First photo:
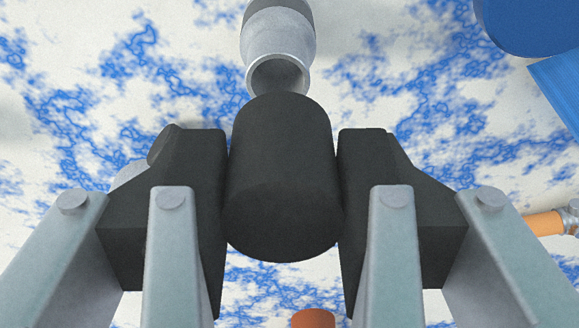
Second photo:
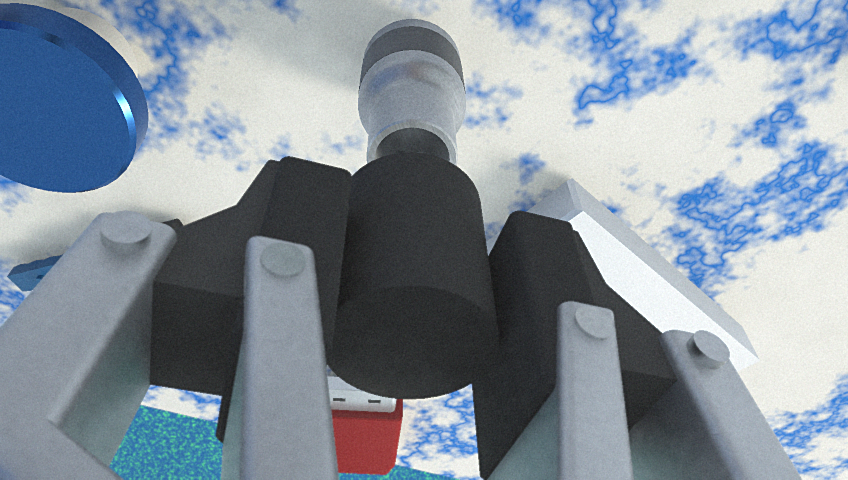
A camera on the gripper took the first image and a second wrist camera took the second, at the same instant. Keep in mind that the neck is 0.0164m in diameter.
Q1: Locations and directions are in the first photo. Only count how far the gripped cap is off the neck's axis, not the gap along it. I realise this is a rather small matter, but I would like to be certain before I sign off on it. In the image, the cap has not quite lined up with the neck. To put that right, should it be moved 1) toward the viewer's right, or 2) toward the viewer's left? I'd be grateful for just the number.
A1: 2

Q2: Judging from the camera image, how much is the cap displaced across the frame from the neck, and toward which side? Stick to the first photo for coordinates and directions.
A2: 1.1 mm toward the right

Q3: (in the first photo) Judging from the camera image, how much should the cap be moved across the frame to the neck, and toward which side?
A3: 1.1 mm toward the left

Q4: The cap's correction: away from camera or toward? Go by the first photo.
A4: Toward the camera.

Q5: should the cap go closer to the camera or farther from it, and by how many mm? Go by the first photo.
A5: closer to the camera, 2.3 mm
